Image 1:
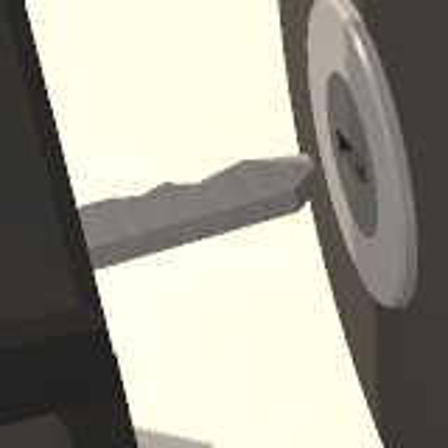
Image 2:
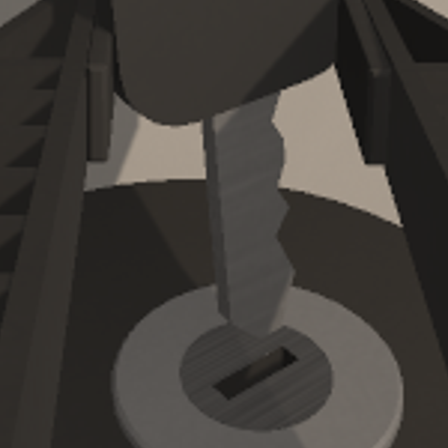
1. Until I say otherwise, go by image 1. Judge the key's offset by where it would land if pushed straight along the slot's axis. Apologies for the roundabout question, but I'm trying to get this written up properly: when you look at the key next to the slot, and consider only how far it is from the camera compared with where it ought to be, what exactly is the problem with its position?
It's too far from the camera
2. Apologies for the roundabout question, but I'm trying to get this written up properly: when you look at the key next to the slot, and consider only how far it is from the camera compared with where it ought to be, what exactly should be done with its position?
Move it closer to the camera
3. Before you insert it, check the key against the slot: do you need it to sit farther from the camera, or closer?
Closer
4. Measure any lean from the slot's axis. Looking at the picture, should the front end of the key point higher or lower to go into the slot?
lower
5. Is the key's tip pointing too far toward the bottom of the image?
No
